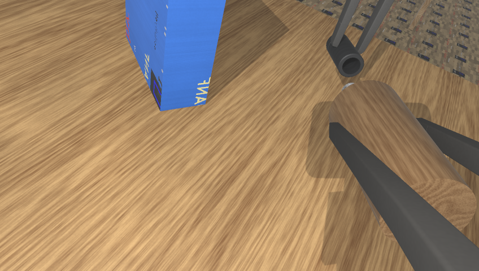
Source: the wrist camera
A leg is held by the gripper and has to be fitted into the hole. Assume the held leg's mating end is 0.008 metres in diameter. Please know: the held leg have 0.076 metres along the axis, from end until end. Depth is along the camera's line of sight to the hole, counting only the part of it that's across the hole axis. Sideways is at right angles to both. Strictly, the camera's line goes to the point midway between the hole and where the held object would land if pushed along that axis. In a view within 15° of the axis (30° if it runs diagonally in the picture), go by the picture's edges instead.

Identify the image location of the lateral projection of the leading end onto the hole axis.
[362, 83]

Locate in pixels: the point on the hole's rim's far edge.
[355, 72]

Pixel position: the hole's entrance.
[351, 66]

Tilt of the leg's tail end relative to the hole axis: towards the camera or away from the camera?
Towards

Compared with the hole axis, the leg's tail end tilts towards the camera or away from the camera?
Towards

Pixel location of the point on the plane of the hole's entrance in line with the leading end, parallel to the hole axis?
[340, 73]

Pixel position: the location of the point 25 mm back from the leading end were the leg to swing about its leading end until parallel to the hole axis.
[368, 122]

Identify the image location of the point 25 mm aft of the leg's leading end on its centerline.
[366, 117]

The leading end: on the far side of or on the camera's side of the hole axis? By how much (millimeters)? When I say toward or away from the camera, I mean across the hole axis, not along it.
0.3 mm to the far side

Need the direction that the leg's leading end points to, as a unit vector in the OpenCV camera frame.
[0.03, -0.52, 0.85]

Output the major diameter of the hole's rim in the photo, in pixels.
19

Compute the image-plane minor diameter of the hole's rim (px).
15

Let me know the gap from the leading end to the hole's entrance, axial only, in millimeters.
17.1

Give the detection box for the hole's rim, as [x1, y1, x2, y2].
[342, 57, 360, 74]

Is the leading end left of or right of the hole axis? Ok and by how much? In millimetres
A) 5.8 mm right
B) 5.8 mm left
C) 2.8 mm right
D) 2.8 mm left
B

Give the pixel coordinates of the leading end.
[350, 90]
